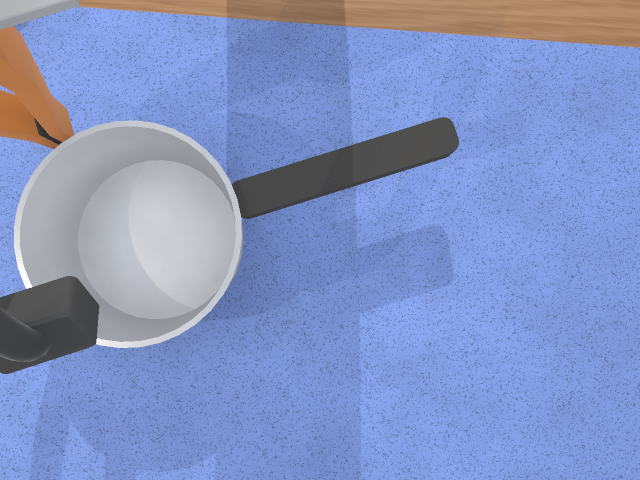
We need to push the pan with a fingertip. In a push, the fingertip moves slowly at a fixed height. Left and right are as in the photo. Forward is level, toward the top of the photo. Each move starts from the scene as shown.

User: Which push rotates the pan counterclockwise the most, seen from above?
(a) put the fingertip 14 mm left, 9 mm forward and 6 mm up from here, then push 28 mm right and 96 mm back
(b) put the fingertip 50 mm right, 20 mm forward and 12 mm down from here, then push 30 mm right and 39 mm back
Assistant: (a)

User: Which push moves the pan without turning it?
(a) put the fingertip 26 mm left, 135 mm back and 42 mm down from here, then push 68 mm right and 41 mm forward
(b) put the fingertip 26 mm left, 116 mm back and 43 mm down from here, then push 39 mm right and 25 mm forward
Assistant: (b)

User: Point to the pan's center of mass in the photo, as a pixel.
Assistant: (162, 232)

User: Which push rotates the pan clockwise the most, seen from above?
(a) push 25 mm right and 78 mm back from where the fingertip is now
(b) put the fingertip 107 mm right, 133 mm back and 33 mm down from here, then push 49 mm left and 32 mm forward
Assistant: (b)
